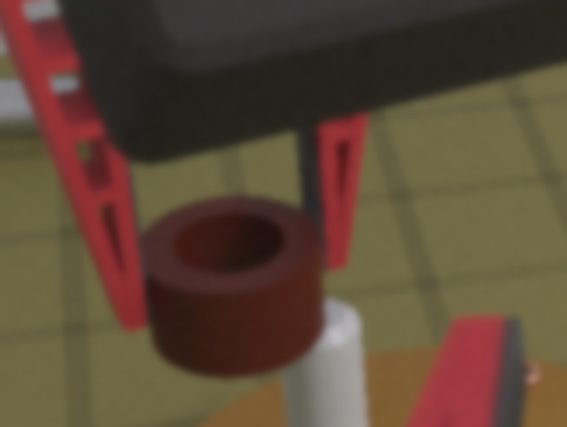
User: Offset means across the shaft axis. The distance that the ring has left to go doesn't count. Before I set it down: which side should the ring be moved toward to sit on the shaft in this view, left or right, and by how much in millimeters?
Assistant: Right, 12 millimeters
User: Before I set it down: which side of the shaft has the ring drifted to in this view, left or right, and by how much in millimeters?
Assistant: Left, 12 millimeters
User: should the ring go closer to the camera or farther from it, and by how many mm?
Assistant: farther from the camera, 4 mm
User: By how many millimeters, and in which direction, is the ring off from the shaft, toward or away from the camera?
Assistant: 4 mm toward the camera
